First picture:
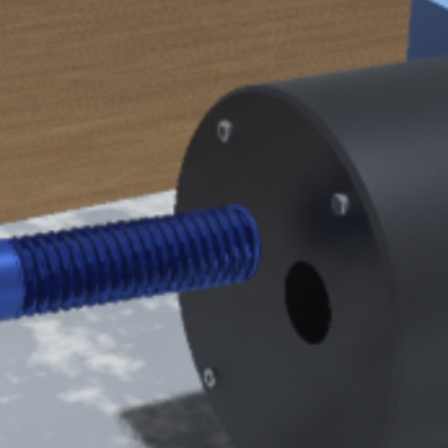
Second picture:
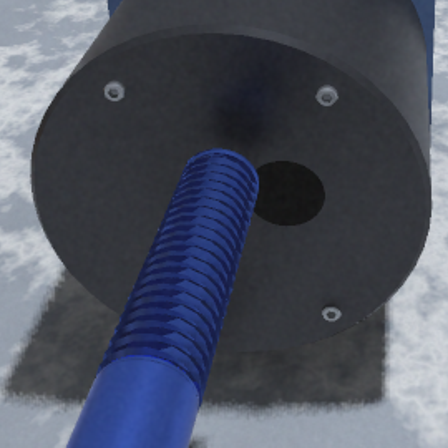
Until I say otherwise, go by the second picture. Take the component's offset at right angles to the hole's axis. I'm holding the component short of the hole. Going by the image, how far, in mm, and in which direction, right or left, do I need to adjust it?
13.5 mm, right
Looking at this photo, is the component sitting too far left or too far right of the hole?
It's sitting too far left.
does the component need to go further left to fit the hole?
no
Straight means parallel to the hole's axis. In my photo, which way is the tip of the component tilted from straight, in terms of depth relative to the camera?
Away from the camera
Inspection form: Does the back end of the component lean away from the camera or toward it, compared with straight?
The back end leans 2° toward the camera.
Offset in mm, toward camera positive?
7.3 mm
